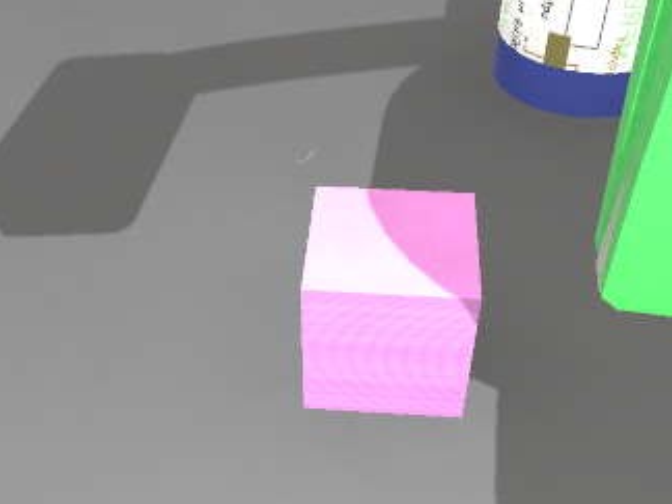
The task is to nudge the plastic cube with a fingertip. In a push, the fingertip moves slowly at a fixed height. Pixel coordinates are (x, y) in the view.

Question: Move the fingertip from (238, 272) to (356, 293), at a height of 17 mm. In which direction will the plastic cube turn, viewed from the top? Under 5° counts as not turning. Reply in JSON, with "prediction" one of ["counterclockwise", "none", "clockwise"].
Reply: {"prediction": "none"}
